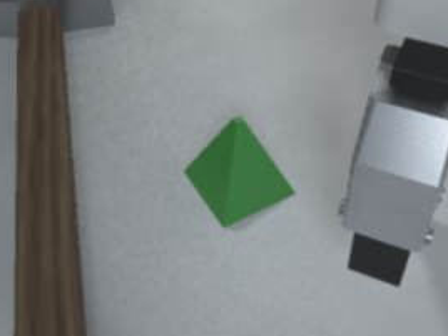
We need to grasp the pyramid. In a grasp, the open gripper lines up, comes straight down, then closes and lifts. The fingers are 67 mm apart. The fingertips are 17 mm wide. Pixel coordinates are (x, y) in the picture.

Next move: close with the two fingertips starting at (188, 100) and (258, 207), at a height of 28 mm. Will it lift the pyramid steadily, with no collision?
Yes.
